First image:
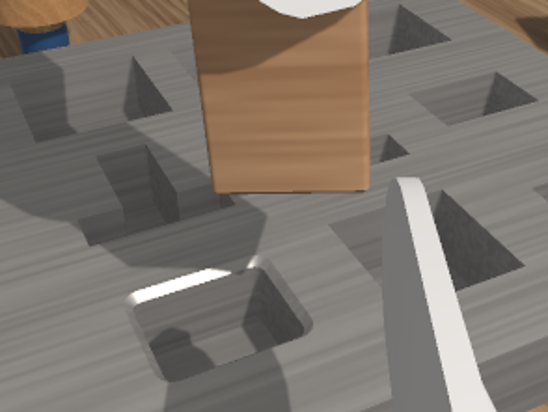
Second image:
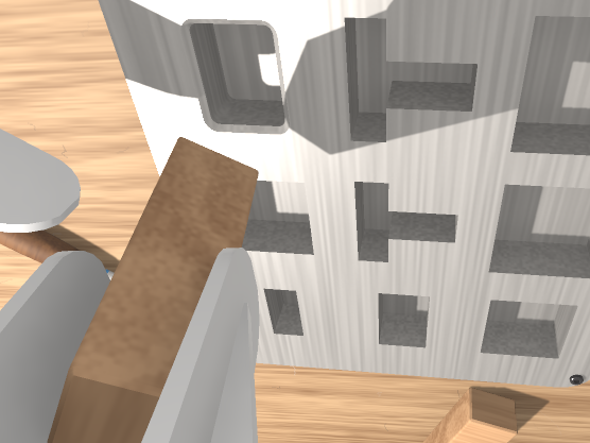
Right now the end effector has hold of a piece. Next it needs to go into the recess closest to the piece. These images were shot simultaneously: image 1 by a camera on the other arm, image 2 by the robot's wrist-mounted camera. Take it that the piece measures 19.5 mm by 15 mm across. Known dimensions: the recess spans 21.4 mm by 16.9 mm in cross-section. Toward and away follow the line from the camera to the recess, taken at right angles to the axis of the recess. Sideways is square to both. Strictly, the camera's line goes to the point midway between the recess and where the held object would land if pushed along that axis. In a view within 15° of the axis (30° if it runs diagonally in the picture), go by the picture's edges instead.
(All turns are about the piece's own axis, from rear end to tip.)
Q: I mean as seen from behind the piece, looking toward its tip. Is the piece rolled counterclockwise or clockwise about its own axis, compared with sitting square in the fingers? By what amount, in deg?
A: clockwise, 31 degrees
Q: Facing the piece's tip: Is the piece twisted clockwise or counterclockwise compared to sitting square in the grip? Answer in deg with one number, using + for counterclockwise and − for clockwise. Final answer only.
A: 31
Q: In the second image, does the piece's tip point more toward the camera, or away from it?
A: away
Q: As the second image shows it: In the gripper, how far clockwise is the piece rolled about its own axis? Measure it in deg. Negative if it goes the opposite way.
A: 31
